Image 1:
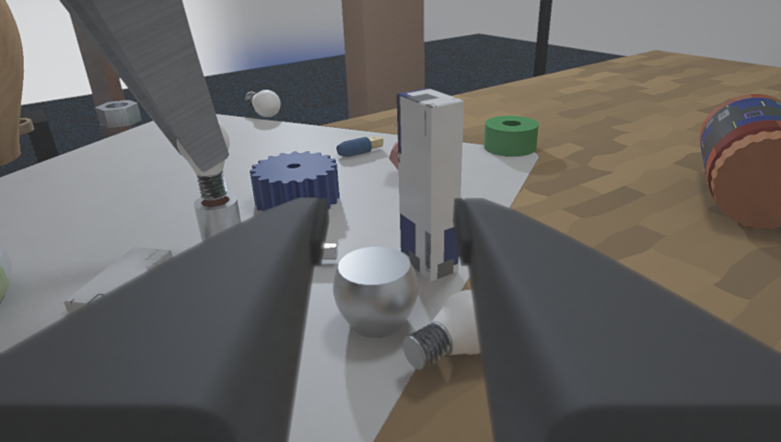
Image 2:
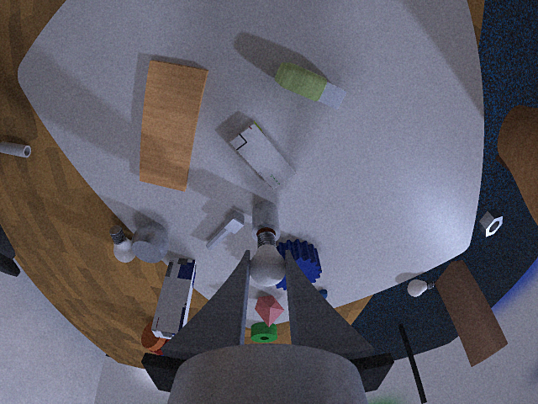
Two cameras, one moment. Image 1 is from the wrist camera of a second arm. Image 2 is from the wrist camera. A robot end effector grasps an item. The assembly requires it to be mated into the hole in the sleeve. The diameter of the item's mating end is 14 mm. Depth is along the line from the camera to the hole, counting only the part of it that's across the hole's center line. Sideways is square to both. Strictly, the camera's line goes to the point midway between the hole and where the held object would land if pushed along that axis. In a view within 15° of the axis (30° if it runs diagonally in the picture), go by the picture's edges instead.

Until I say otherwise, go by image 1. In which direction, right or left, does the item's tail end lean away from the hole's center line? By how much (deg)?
0 degrees

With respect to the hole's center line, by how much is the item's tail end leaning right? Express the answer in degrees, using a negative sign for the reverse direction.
0

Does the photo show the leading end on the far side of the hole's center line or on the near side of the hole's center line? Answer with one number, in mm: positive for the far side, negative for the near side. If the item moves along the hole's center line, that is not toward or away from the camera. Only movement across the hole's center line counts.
0.1
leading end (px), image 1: (214, 195)
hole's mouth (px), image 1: (215, 201)
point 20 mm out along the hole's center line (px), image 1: (208, 165)
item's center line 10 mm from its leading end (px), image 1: (210, 177)
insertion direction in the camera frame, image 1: [0.03, 0.89, 0.46]
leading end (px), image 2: (266, 237)
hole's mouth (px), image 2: (266, 234)
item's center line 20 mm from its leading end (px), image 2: (267, 257)
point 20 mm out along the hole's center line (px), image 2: (266, 253)
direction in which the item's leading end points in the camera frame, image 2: [-0.03, -0.58, 0.81]
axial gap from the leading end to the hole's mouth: 3.3 mm
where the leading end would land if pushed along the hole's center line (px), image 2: (266, 234)
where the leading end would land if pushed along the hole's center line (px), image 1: (215, 200)
